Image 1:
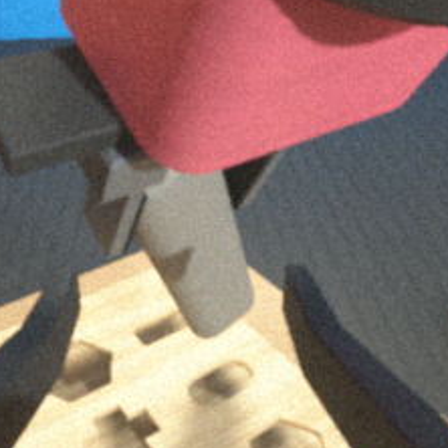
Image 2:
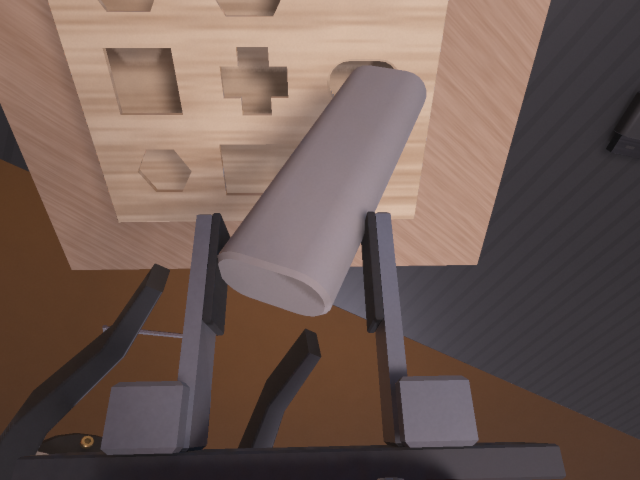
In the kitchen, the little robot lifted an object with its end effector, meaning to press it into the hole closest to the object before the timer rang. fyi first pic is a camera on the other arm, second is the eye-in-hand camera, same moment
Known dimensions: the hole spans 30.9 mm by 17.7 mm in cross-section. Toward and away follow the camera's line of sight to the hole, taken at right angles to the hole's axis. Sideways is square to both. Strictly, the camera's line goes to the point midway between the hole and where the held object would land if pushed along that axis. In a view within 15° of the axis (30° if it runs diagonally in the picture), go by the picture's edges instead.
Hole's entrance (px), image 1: (220, 381)
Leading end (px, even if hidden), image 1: (221, 310)
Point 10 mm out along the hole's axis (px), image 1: (220, 365)
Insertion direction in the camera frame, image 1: [0.02, 0.78, 0.62]
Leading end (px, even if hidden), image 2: (386, 88)
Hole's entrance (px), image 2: (363, 82)
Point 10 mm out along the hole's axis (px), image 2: (366, 88)
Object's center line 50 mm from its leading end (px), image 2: (340, 168)
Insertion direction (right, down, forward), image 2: [-0.03, -0.57, 0.82]
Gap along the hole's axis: 34 mm
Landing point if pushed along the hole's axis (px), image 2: (374, 67)
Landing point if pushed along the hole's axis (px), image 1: (219, 367)

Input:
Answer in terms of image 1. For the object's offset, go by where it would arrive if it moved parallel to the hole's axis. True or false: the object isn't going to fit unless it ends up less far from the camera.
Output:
True

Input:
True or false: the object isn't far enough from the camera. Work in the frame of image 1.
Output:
False

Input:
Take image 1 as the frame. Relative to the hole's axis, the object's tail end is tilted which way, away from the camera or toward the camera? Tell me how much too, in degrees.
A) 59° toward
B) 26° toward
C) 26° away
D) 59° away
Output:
B

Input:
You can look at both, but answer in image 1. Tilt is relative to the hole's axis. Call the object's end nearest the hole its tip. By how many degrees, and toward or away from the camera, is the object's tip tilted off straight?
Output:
26 degrees, away from the camera.

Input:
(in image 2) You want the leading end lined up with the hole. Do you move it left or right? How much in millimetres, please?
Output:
Left, 7 mm

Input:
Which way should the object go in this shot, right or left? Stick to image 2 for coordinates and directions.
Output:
It should go left.
